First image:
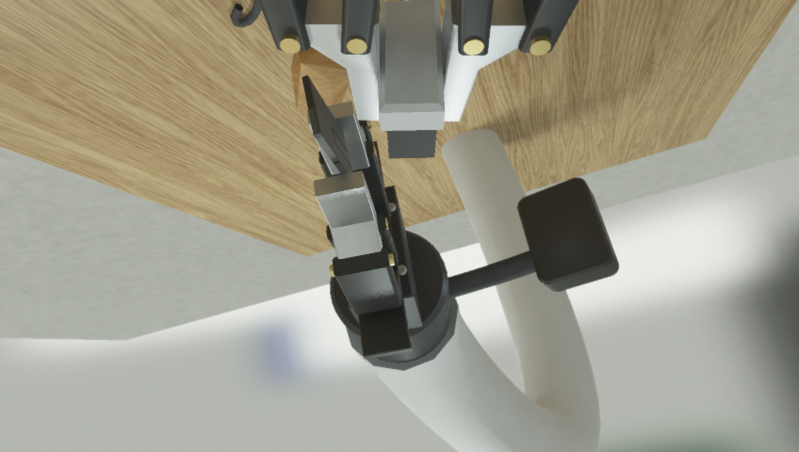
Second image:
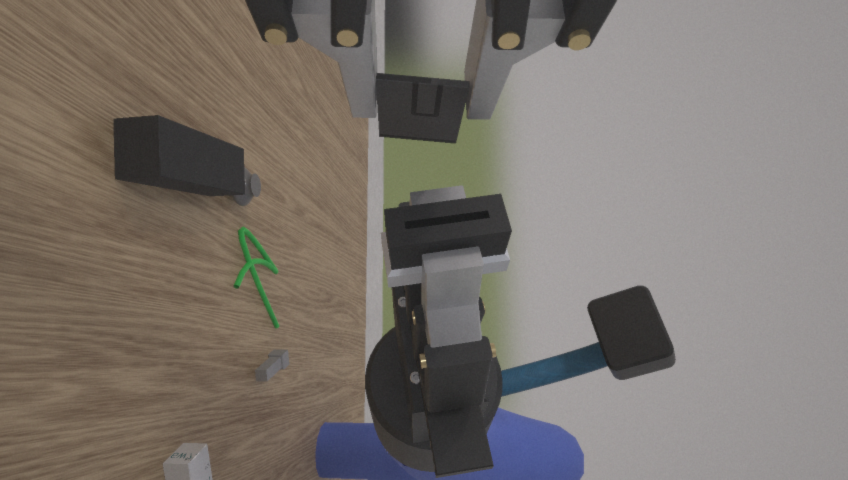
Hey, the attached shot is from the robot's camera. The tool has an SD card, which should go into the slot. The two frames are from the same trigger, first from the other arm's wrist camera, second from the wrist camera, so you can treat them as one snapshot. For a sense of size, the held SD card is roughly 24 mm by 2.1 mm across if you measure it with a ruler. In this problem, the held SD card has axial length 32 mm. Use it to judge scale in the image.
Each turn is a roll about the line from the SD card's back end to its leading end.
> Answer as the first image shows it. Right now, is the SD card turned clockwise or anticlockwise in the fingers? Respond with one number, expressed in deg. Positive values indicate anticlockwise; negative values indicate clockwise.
5
